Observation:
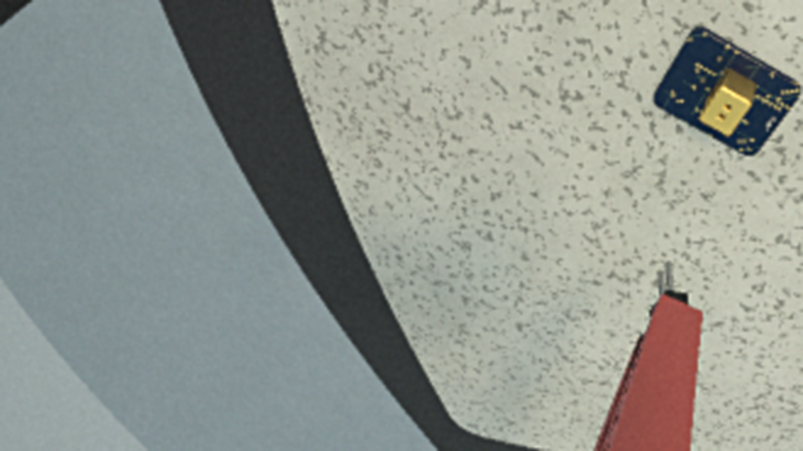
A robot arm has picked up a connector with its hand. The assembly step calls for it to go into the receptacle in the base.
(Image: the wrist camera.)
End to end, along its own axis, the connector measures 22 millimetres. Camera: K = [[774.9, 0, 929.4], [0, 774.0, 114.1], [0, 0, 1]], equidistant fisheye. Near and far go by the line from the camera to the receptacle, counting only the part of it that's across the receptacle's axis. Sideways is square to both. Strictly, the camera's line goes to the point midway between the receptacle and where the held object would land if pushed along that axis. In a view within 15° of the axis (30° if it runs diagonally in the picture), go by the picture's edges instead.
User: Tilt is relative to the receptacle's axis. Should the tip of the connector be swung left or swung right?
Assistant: It should be swung right.

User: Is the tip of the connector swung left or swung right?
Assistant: It's swung left.

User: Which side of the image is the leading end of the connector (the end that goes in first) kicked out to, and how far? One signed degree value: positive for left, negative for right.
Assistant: 20°

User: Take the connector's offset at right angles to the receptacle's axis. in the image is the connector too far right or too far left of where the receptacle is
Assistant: too far left

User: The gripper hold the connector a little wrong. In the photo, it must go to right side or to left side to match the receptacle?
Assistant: Right side
